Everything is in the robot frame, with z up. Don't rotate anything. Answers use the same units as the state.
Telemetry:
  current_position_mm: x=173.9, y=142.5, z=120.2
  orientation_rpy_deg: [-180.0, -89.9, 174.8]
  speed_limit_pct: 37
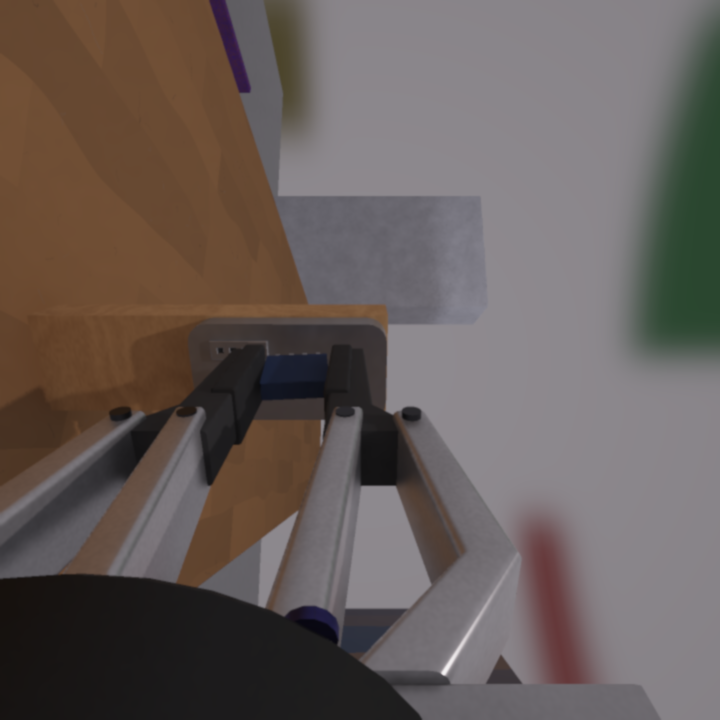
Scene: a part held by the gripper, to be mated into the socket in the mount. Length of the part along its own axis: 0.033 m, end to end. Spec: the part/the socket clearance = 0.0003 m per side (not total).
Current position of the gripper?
x=173.9, y=142.5, z=120.2

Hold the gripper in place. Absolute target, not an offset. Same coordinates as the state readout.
x=173.9, y=142.5, z=120.2
